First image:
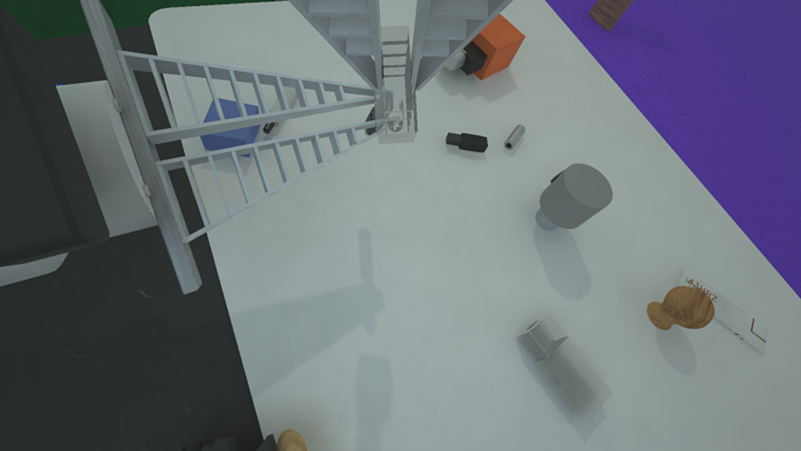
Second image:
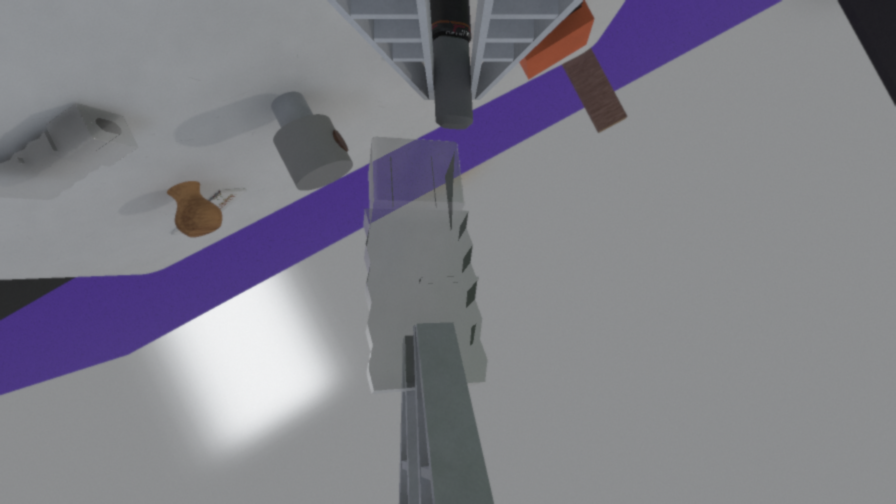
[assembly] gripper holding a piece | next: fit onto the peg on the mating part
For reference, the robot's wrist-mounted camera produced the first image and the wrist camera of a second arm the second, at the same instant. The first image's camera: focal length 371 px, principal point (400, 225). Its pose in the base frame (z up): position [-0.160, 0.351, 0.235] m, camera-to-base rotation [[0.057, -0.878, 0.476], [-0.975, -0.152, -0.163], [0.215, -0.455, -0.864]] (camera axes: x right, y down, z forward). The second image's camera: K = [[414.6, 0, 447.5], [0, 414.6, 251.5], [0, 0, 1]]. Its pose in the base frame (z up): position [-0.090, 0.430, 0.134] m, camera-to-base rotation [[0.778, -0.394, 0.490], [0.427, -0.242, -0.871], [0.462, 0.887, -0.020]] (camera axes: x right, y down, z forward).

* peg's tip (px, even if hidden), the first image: (387, 100)
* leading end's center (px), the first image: (395, 119)
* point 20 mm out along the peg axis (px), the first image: (397, 85)
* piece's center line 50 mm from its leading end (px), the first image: (396, 77)
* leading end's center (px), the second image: (411, 158)
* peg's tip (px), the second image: (454, 126)
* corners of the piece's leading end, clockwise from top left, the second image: (371, 135), (458, 141), (443, 178), (368, 174)
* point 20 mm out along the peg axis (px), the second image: (457, 193)
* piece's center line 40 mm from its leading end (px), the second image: (421, 298)
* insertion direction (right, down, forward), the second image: [-0.04, -0.98, 0.17]
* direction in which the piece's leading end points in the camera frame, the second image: [-0.09, -0.92, 0.37]
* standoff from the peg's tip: 10.2 mm
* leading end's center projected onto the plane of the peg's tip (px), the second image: (410, 124)
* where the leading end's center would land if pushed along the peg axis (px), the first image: (390, 125)

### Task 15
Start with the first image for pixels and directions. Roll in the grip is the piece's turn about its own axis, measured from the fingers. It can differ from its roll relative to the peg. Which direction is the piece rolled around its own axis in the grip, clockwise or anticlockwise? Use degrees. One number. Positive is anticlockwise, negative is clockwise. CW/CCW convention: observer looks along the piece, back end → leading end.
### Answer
3

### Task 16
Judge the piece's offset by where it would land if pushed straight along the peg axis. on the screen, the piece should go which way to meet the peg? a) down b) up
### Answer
b

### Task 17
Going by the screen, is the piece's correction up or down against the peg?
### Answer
The correction is up on the screen.

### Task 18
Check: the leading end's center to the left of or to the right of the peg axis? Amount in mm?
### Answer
right, 1.5 mm

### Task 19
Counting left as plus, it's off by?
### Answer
-1.5 mm

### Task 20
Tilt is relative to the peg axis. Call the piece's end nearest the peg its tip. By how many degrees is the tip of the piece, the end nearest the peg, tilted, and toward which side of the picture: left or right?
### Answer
13° to the right

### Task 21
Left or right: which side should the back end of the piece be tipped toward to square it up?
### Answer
Right

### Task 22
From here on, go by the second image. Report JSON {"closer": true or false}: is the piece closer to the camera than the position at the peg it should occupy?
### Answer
{"closer": true}

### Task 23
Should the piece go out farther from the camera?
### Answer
Yes
